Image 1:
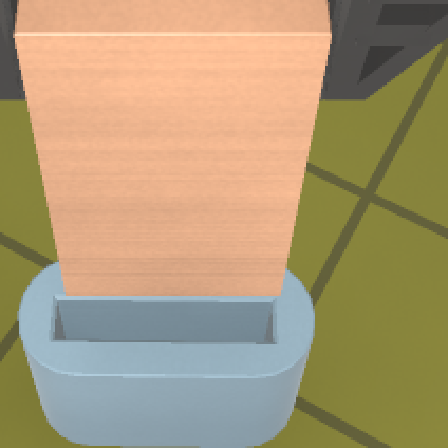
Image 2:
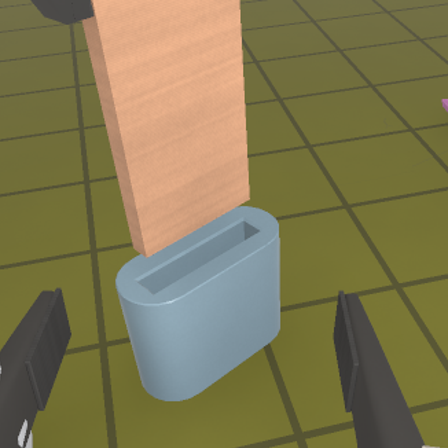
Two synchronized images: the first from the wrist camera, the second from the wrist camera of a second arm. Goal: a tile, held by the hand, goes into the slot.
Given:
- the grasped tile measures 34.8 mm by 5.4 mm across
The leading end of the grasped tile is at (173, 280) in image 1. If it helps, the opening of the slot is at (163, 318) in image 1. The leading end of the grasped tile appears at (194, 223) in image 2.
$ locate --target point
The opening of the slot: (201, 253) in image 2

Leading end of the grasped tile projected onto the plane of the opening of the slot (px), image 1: (173, 298)
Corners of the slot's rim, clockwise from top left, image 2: (137, 279), (243, 218), (260, 229), (154, 292)
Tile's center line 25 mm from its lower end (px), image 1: (173, 206)
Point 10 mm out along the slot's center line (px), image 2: (197, 221)
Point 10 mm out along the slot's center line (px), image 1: (163, 293)
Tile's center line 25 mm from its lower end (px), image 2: (182, 133)
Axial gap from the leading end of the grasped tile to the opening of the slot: 6.9 mm
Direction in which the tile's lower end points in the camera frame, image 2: [0.03, 0.70, 0.72]

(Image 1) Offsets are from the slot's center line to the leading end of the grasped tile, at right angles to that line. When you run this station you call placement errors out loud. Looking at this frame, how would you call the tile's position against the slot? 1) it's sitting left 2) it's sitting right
2

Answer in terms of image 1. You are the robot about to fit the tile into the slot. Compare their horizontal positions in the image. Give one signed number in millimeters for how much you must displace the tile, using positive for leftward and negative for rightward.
+1.6 mm

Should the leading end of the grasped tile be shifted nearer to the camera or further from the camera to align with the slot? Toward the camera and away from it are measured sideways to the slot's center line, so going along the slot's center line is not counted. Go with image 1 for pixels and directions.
Nearer
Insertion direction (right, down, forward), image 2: [0.03, 0.70, 0.72]
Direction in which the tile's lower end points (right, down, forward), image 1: [0.00, 0.59, 0.81]
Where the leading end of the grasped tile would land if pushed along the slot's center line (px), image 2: (197, 244)

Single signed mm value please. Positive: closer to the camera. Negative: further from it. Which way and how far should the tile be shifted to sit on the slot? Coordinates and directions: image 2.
3.9

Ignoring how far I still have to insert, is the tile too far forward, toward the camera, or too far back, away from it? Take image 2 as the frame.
It's too far back.
